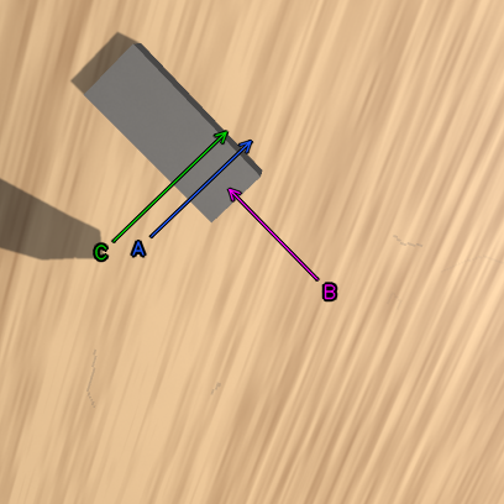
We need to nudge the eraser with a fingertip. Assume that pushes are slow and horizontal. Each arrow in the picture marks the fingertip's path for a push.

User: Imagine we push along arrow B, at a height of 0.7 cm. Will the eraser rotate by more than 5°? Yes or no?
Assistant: No
